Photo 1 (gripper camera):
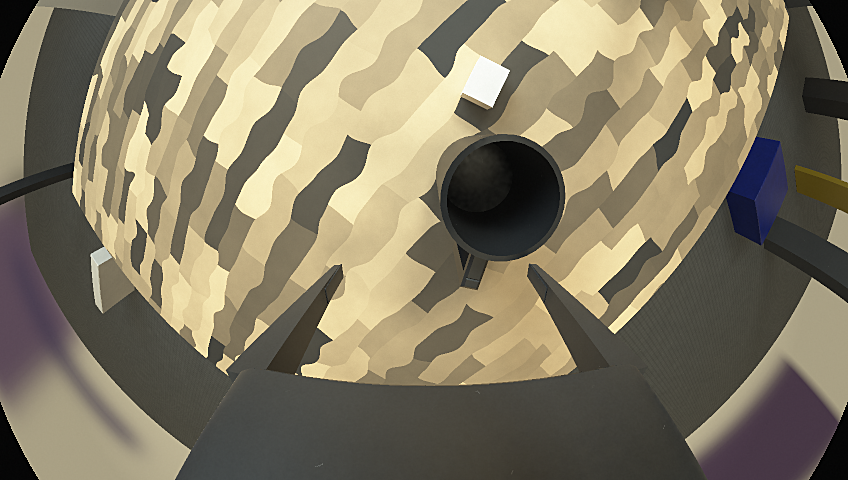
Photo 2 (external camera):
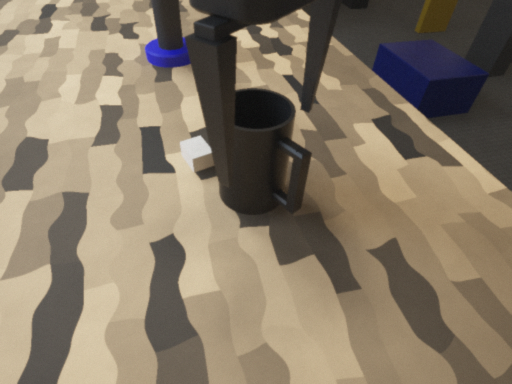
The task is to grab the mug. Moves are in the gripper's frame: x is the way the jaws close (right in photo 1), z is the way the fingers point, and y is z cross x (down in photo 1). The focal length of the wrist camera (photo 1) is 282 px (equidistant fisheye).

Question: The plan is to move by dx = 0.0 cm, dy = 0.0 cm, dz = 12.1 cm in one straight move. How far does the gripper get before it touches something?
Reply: About 9.4 cm

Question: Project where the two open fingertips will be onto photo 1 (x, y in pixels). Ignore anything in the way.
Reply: [378, 214] and [488, 214]
